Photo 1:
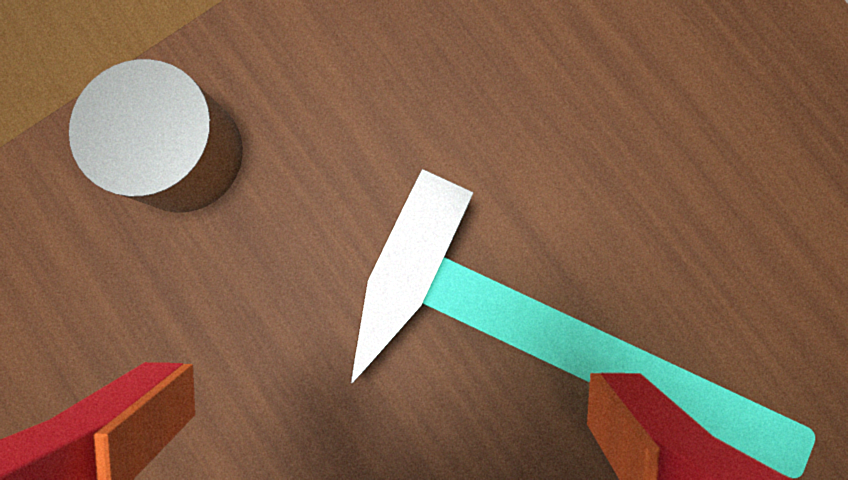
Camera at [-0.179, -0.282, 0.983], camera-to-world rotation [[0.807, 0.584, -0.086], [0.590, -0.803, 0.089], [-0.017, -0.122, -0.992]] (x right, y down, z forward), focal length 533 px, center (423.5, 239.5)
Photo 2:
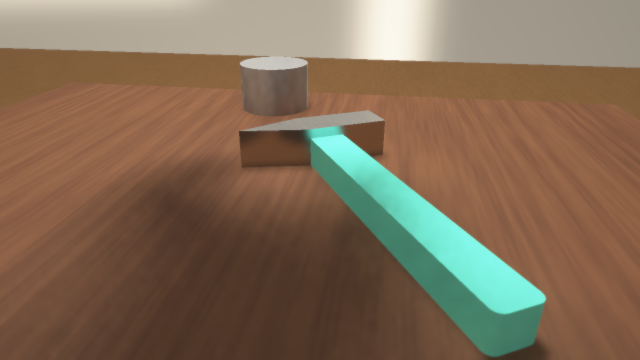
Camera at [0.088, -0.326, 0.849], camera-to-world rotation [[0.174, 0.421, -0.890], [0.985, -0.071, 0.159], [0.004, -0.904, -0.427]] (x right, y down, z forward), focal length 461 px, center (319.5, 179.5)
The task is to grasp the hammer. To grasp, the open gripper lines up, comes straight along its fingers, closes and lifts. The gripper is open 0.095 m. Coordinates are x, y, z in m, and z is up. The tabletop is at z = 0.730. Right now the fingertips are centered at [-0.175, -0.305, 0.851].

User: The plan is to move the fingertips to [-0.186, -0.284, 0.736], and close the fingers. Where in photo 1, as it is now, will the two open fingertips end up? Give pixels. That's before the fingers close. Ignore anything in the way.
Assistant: [315, 299] and [521, 303]

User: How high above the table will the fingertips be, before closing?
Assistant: 0.006 m

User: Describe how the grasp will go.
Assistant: A finger hits the hammer on the way in.
